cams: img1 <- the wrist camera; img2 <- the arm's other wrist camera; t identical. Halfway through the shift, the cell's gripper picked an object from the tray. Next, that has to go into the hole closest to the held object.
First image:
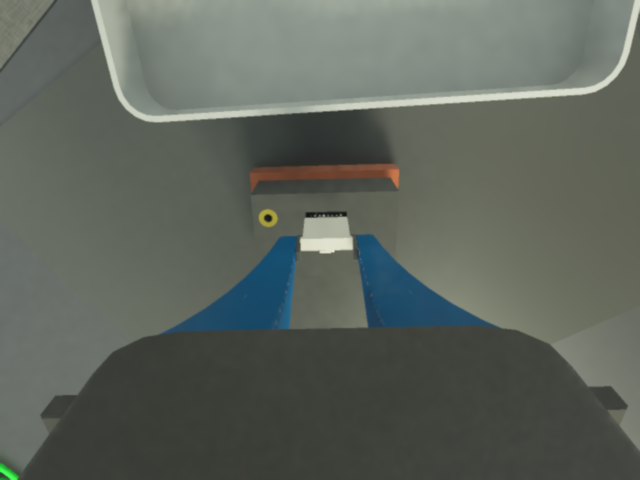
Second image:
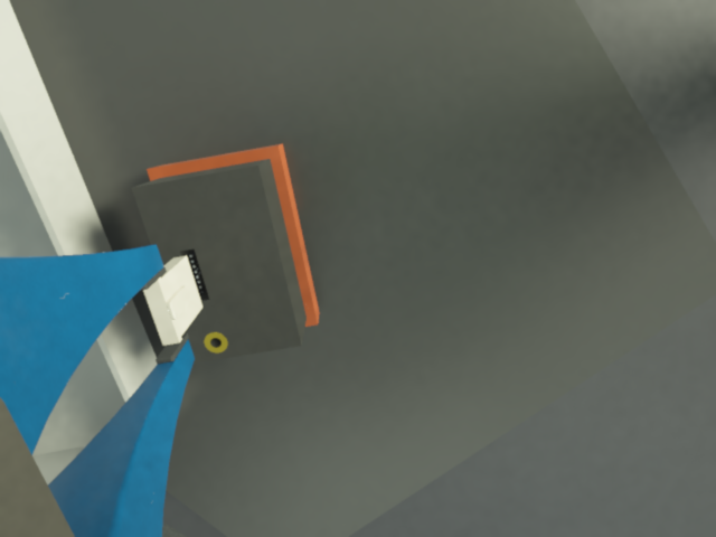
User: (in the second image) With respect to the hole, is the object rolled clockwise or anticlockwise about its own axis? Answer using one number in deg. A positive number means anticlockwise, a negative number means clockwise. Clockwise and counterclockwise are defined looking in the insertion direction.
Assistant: 0.0
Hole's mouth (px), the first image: (325, 216)
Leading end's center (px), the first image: (326, 221)
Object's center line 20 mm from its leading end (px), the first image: (326, 239)
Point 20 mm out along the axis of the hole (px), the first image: (326, 233)
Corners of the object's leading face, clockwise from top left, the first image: (304, 217), (346, 216), (346, 226), (305, 227)
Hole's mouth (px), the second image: (195, 275)
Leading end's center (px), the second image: (188, 282)
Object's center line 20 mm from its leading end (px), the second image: (166, 306)
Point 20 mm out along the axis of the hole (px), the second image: (174, 298)
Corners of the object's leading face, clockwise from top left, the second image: (173, 257), (186, 255), (202, 306), (190, 308)
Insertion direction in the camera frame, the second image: [-0.03, -0.33, 0.94]
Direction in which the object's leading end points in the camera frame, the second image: [-0.03, -0.33, 0.94]
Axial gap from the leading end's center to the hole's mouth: 6.6 mm
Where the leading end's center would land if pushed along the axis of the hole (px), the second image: (194, 276)
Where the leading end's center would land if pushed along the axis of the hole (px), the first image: (325, 216)
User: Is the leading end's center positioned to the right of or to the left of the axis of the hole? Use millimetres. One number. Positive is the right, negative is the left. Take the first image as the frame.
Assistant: 0.0
